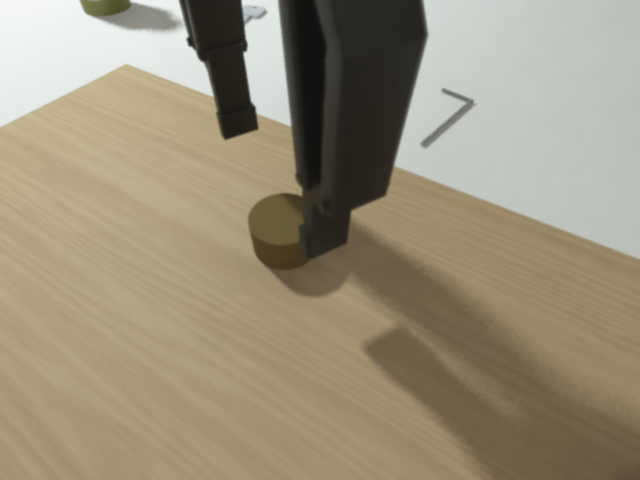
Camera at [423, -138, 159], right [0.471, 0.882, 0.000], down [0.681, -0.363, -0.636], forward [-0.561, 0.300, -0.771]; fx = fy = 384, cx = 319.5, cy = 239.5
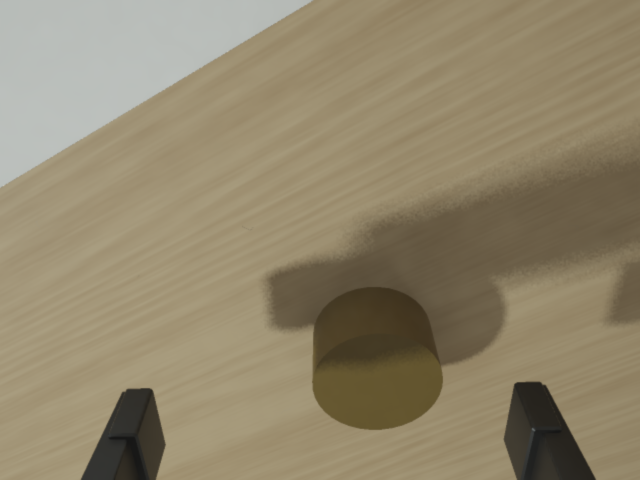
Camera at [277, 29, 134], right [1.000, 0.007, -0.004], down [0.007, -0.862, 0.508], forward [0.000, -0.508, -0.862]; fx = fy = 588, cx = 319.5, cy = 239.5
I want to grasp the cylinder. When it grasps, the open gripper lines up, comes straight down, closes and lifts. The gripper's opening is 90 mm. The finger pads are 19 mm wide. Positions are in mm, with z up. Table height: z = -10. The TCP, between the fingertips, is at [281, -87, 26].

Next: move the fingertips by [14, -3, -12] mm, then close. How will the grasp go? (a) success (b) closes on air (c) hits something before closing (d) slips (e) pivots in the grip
b
